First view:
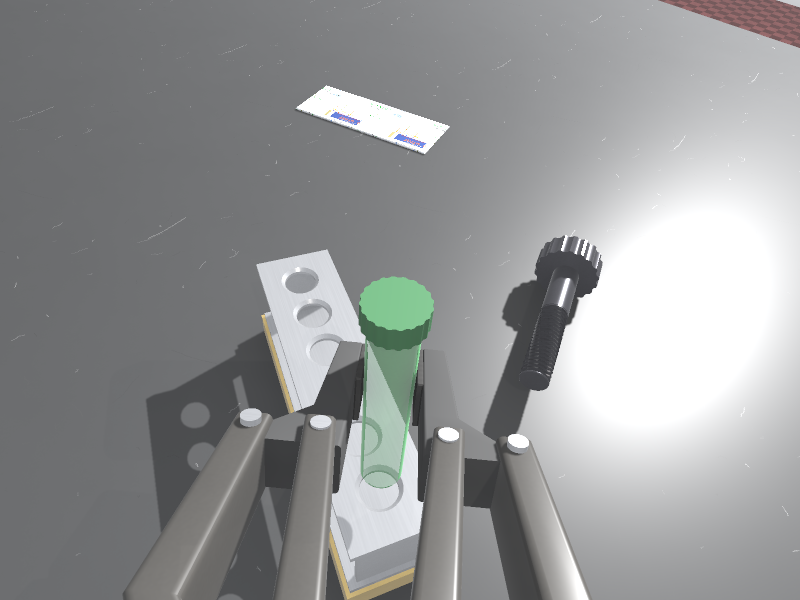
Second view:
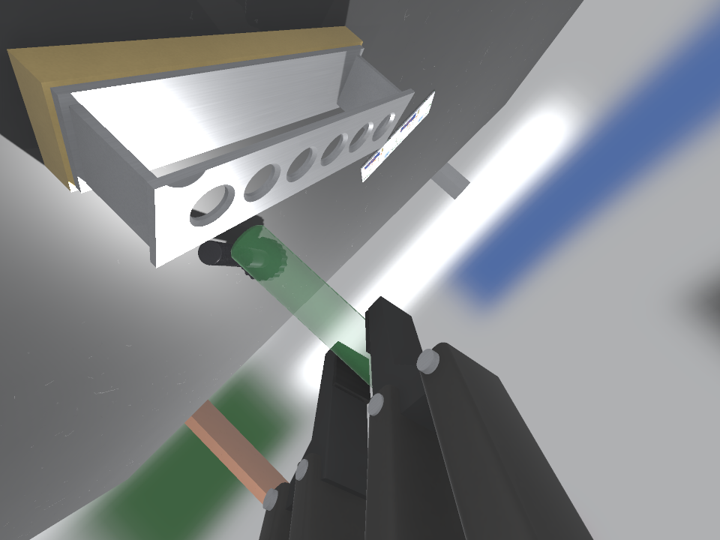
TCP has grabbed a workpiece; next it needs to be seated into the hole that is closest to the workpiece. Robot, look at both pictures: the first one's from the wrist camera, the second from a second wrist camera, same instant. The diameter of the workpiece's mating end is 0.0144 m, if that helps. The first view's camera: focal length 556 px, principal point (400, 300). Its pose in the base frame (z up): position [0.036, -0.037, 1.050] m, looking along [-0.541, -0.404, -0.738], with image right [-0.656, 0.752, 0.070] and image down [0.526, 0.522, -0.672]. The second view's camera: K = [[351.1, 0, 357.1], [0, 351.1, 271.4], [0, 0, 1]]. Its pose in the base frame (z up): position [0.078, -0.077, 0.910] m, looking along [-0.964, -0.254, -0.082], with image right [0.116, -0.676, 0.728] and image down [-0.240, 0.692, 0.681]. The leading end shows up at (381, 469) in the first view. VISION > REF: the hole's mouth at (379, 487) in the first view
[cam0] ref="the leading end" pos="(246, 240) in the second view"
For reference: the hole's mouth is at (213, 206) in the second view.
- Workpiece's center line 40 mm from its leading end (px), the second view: (337, 324)
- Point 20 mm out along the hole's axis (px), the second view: (256, 247)
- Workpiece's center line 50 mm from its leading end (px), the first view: (389, 385)
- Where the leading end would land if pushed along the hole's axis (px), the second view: (211, 206)
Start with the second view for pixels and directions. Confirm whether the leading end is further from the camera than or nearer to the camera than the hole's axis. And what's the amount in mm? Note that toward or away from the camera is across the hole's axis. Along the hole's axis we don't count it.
Nearer, 0.7 mm
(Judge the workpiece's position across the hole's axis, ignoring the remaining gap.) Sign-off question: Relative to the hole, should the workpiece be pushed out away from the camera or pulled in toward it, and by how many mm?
Out away from the camera, 0.7 mm
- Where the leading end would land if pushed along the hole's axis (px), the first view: (379, 489)
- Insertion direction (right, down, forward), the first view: [-0.07, 0.67, 0.74]
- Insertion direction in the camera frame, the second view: [-0.73, -0.68, 0.08]
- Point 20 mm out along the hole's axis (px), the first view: (381, 462)
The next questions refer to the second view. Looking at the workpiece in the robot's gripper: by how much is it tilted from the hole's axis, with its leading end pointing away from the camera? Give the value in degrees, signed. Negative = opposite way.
-1
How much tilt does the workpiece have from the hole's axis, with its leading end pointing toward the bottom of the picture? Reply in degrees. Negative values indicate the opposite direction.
1
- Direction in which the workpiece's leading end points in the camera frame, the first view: [-0.07, 0.70, 0.72]
